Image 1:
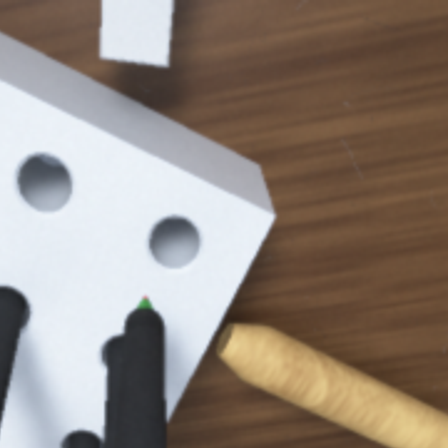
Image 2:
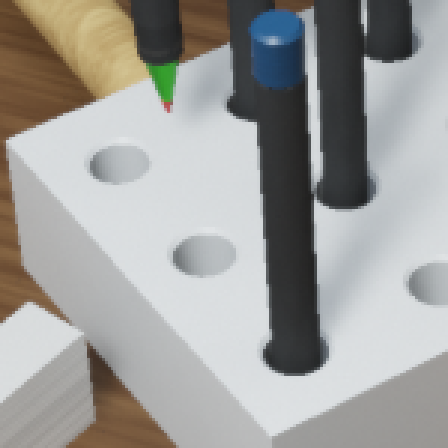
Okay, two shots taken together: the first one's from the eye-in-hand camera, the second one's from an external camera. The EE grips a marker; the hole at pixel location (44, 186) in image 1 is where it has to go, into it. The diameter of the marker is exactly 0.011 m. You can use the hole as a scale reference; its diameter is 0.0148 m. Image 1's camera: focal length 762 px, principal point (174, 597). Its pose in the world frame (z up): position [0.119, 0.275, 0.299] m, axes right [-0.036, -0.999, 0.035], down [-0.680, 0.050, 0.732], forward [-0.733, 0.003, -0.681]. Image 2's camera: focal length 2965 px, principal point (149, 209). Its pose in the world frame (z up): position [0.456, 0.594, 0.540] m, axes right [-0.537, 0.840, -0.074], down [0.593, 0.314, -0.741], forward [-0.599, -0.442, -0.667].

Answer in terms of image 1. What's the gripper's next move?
Tilt the marker's back end 4° further from the camera, pivoting on its leading end. Move the marker 30 mm to the left and 21 mm nearer to the camera. Then push it straight in.
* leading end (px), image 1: (145, 297)
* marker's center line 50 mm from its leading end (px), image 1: (142, 379)
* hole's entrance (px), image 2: (204, 251)
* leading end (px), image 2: (168, 112)
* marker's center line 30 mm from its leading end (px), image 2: (156, 18)
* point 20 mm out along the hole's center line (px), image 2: (198, 187)
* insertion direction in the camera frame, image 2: [0.07, 0.74, 0.67]
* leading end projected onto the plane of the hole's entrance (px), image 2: (172, 150)
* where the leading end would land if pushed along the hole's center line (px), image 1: (145, 278)
